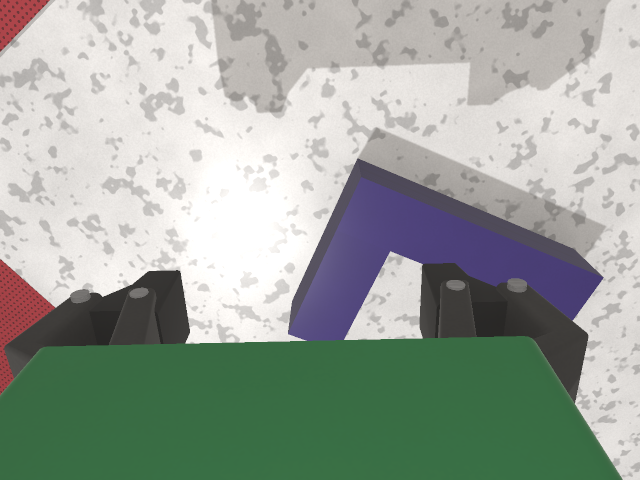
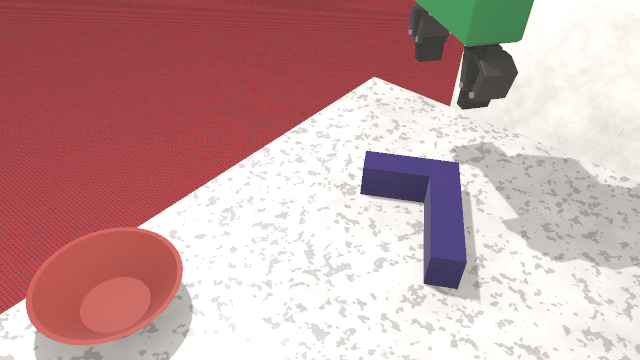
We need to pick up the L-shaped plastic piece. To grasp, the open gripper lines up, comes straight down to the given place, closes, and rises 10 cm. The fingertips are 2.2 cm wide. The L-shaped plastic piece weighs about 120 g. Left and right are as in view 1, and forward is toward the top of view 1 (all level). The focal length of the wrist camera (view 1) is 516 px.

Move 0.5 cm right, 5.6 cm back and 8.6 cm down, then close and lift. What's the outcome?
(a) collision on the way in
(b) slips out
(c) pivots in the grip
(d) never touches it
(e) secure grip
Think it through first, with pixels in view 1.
Open fingertips: (252, 312) and (393, 309)
Their height above the table: 1.6 cm
Way in: clear.
The fingers overlap it by 1.4 cm from their tips.
Width at the pads: 3.4 cm
Once gripped, the pads press on it head-on.
Weight: about 120 g
Center of mass: (421, 253), 5.5 cm horizontally from the middle of where it's gripped
The pads can hold that.
Answer: e

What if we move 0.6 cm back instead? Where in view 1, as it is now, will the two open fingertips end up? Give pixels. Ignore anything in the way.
(187, 321) and (418, 315)

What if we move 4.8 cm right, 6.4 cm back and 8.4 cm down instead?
(340, 328) and (481, 324)

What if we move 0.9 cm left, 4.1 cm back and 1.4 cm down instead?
(183, 383) and (379, 379)

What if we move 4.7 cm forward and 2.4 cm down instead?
(189, 126) and (419, 118)

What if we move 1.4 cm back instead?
(190, 341) and (417, 336)

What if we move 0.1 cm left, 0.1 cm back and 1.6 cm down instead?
(193, 279) and (407, 274)

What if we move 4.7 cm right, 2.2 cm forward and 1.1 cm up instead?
(347, 252) and (620, 244)
